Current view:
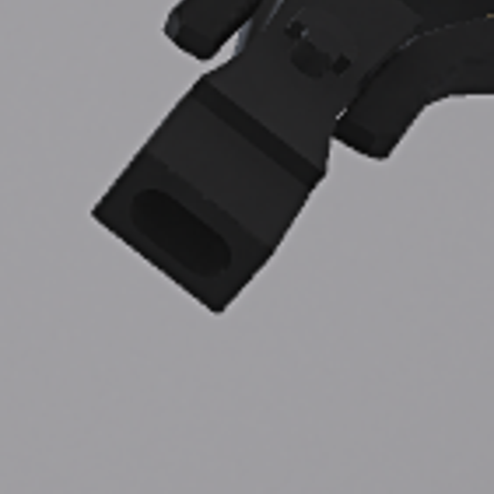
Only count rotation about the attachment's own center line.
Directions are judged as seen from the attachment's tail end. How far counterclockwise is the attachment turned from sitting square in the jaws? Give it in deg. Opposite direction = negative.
11
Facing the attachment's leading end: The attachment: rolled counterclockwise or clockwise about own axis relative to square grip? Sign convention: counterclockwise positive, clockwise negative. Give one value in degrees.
-11
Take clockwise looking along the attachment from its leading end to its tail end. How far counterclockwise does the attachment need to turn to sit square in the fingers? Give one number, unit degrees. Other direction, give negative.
11
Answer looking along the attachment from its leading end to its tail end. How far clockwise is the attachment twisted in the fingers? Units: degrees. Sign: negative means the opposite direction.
11
